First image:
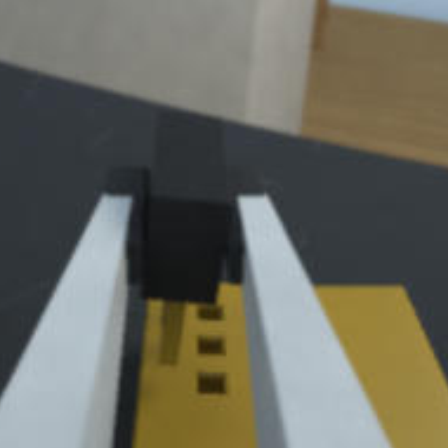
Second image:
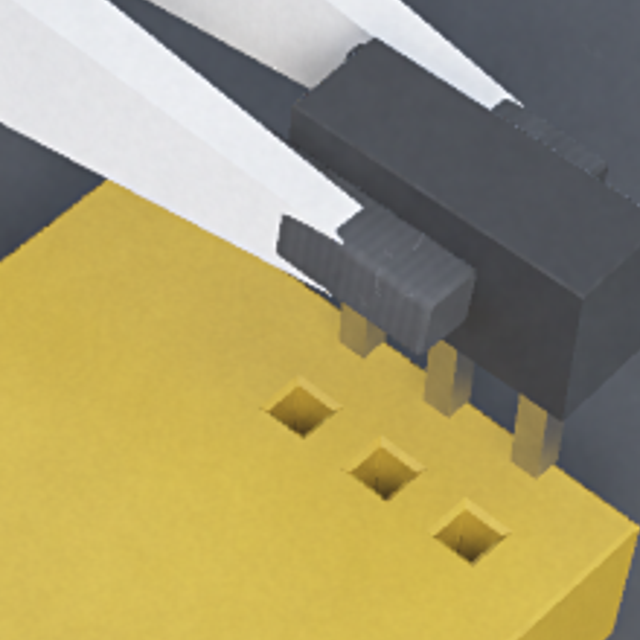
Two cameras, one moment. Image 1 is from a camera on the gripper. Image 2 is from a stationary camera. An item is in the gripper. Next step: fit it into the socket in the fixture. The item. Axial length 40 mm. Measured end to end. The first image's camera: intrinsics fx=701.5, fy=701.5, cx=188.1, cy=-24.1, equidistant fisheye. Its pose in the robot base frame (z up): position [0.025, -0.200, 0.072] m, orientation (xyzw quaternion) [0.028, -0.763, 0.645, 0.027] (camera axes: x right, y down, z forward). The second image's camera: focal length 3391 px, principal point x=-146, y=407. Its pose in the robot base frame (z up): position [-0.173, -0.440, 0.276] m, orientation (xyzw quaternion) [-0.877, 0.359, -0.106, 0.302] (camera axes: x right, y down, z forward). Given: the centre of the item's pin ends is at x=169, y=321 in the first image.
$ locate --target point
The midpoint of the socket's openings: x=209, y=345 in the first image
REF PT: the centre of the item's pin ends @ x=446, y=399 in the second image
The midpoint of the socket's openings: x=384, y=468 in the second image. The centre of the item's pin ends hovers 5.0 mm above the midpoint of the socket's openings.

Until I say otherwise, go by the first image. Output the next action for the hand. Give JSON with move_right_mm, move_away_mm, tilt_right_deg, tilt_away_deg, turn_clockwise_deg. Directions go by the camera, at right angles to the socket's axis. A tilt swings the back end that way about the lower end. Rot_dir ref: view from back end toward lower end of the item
{"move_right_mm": 8.7, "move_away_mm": -0.3, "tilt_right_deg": -2, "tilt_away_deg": 1, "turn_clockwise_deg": 1}
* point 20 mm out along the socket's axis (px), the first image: x=219, y=267
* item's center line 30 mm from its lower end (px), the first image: x=185, y=197
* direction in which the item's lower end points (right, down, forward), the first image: [-0.11, 0.98, 0.18]
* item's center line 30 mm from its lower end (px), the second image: x=468, y=223
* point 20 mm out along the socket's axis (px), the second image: x=401, y=355
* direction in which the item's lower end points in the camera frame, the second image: [0.07, 0.60, 0.80]
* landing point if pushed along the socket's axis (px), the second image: x=441, y=427
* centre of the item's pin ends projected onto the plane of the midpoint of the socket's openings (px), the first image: x=167, y=340

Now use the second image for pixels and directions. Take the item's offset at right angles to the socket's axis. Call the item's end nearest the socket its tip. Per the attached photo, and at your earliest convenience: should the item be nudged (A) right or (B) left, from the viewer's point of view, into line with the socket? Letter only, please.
B

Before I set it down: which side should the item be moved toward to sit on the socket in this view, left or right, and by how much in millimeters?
Left, 5.4 millimeters
